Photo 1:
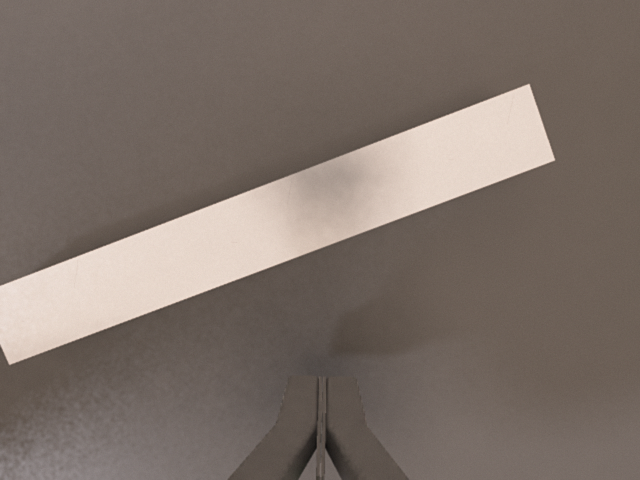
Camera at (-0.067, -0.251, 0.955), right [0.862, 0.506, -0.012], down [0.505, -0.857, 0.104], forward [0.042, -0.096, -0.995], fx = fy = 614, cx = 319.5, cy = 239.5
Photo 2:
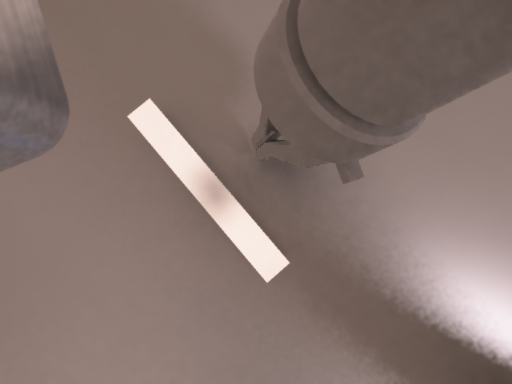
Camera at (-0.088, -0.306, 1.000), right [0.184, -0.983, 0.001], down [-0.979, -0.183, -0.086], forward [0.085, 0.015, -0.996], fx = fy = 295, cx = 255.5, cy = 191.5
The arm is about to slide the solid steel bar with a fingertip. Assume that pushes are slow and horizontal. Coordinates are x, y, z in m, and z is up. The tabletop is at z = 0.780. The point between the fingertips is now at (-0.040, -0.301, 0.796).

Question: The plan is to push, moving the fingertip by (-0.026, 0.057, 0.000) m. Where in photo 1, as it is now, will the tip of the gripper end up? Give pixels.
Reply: (347, 153)

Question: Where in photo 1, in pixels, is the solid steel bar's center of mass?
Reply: (266, 224)

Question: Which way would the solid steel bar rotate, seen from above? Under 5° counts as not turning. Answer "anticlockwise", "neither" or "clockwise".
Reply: anticlockwise

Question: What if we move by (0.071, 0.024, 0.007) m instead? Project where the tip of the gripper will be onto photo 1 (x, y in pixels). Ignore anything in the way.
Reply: (605, 457)
